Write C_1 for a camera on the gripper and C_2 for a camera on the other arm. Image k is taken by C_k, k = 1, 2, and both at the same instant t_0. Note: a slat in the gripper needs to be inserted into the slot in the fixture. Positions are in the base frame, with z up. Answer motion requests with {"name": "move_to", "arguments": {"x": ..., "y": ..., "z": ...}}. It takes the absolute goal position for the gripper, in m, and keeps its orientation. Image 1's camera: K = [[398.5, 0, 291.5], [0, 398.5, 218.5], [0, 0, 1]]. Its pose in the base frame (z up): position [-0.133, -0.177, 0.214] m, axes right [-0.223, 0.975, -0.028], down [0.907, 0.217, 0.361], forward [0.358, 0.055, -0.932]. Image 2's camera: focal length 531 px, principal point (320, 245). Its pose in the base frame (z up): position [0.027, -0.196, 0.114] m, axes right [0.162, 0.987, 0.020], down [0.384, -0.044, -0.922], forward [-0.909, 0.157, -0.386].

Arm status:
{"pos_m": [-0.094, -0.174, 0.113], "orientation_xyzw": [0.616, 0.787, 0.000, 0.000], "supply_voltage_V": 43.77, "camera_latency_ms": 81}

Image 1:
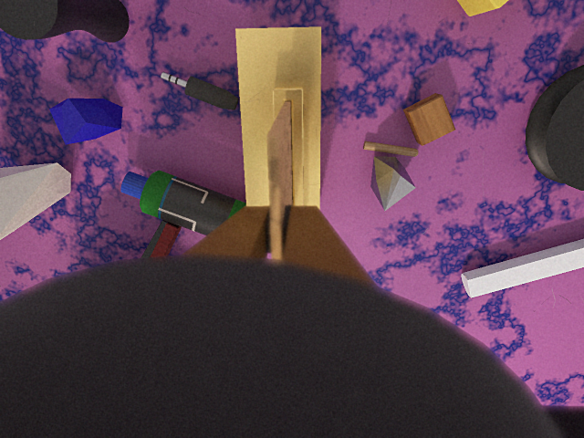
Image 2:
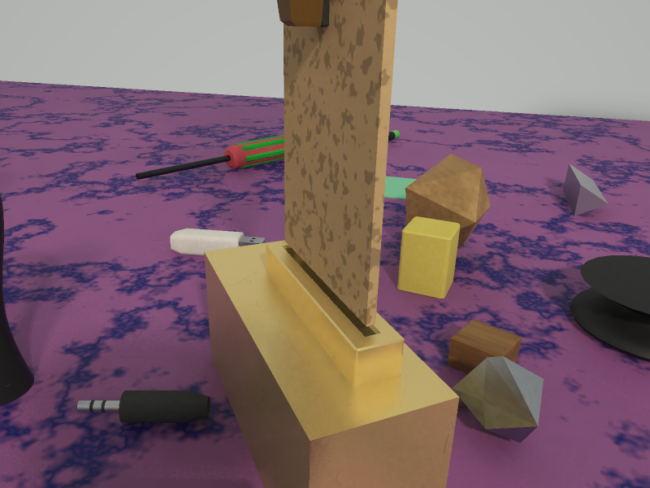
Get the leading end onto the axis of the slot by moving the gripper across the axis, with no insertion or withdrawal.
{"name": "move_to", "arguments": {"x": -0.094, "y": -0.174, "z": 0.113}}
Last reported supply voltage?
43.77 V
